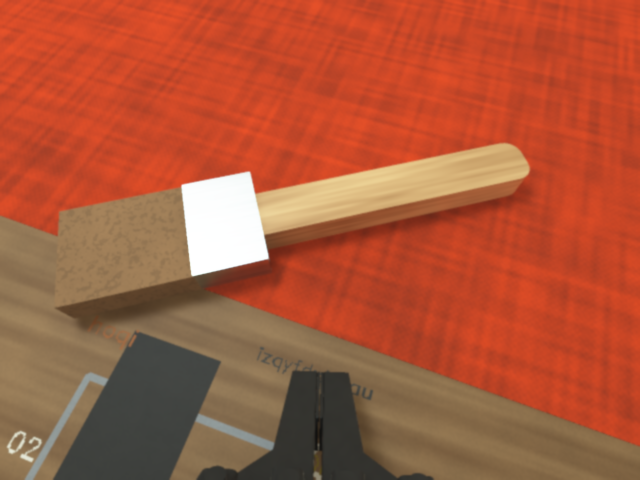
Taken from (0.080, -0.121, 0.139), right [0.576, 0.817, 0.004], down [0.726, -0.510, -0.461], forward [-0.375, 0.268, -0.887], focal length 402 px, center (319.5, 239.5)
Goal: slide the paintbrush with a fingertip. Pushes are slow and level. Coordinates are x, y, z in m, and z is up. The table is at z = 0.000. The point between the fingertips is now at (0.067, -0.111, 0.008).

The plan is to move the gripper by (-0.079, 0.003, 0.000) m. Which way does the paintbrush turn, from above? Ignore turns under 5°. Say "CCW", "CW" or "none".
CW

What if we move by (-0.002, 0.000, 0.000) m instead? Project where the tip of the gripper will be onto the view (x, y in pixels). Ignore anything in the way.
(315, 380)

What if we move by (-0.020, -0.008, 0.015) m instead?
(256, 336)

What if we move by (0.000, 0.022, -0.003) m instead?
(374, 347)

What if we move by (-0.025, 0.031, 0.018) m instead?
(356, 250)

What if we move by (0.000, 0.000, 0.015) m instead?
(320, 379)

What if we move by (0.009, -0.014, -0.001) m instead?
(300, 442)
